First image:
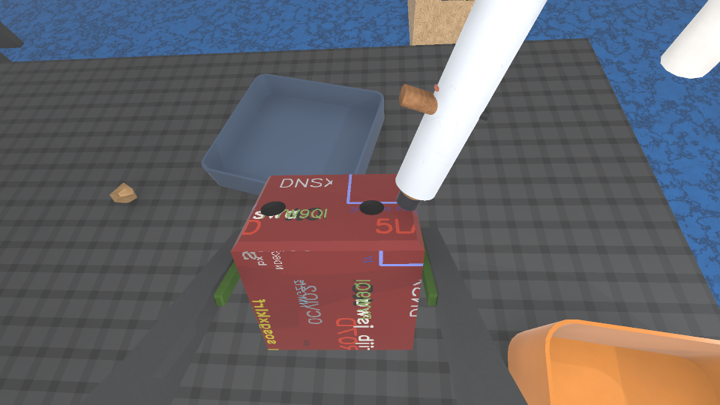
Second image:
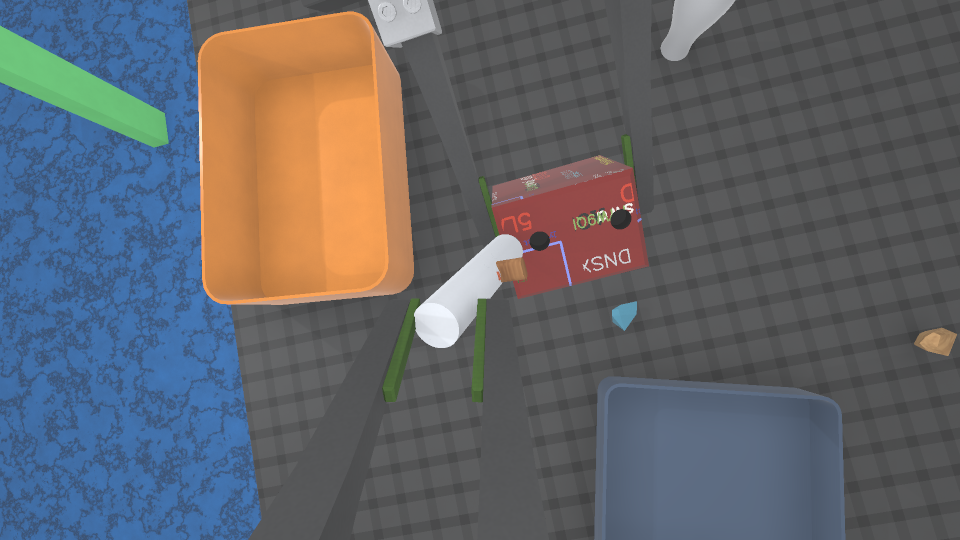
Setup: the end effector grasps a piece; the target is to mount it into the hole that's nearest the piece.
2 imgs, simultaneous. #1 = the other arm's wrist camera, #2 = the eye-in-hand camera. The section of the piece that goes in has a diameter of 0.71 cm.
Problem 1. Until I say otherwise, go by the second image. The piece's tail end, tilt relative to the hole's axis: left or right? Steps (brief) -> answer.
Tip at (511, 244)
50 mm back along its center line: (460, 299)
If it were straight, that would be at (518, 299)
The difference has a component of 56.8 px left
At about 3.62 px/mm, that's 56.8 / 3.62 = 15.7 mm
Its tail end leans asin(15.7 / 50) = 18° that way, so its tip points right
=> Left
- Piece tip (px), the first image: (406, 203)
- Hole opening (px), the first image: (371, 207)
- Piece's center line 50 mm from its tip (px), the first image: (497, 25)
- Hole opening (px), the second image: (539, 241)
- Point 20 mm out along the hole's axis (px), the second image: (545, 257)
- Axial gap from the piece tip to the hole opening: 3.2 mm
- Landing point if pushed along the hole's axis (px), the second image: (511, 242)
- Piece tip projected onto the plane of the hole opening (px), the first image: (406, 211)

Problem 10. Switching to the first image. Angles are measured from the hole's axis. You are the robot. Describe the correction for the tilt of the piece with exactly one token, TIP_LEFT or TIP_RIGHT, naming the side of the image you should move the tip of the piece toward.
TIP_RIGHT

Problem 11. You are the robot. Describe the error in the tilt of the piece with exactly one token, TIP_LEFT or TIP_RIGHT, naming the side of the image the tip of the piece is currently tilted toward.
TIP_LEFT

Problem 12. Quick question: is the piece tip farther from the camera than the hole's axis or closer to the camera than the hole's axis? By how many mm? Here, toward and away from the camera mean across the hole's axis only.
Closer, 1.7 mm

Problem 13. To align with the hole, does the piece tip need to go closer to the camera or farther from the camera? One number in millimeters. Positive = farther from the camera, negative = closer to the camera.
1.7
